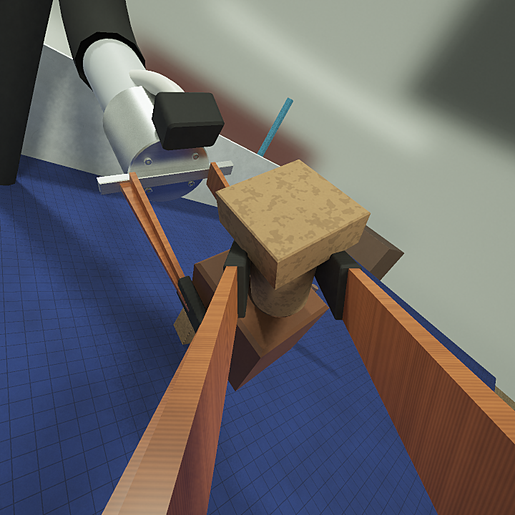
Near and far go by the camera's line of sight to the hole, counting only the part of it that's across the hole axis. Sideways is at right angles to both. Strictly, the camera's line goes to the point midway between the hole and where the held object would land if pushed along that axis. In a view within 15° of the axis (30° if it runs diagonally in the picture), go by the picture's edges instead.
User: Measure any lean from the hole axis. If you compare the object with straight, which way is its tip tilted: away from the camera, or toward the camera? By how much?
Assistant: Away from the camera, 7 degrees
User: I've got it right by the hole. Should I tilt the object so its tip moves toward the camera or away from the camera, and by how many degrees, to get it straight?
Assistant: Tip toward the camera, 7°
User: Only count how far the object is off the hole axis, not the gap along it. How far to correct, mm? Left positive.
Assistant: 2.1 mm
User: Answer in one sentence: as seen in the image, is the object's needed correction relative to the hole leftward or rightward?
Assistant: Its needed correction is leftward.
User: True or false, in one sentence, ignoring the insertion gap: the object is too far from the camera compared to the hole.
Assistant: False, it is not too far from the camera.
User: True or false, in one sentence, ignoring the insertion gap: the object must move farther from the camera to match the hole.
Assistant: True, it must move farther from the camera.
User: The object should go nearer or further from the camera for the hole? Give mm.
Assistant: Further, 3.6 mm.
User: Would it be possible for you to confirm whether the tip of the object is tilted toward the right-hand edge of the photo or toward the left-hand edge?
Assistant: It is tilted toward the right-hand edge.
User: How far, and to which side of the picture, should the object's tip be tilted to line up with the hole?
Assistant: 12° to the left
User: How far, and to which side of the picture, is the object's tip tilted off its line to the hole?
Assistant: 12° to the right
